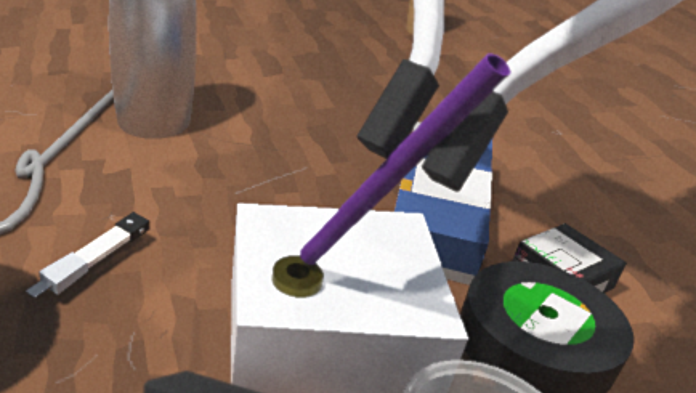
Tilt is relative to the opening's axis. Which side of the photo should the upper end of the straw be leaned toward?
The left.
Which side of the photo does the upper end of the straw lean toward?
The right.
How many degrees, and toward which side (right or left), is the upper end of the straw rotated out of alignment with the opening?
23° to the right
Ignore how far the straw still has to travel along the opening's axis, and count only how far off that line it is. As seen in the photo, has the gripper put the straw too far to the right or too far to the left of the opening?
It has put it too far to the right.
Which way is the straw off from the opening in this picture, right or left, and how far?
Right, 2 mm
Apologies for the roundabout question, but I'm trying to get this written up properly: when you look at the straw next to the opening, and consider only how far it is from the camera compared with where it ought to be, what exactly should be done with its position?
Move it closer to the camera
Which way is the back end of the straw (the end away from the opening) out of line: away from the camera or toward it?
Toward it
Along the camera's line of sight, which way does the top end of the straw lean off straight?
Toward the camera
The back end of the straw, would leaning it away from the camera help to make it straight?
Yes
